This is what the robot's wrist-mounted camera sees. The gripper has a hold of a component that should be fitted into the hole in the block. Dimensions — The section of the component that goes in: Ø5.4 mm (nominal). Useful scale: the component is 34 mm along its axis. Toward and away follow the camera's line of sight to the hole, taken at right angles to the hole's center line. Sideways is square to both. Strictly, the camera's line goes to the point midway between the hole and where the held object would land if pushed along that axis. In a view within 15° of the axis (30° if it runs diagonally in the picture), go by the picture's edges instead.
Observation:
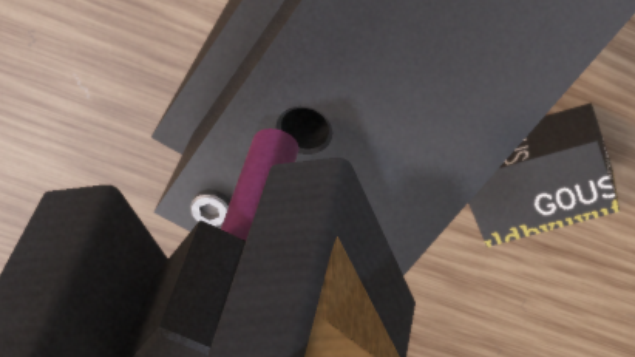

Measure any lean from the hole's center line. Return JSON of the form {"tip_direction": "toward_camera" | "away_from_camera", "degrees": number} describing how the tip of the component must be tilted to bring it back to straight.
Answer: {"tip_direction": "away_from_camera", "degrees": 13}
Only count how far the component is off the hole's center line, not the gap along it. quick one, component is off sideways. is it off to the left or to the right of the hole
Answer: to the left
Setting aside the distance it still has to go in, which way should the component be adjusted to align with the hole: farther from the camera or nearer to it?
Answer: Farther
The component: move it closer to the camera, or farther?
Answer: Farther
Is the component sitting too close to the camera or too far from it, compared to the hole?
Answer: Too close
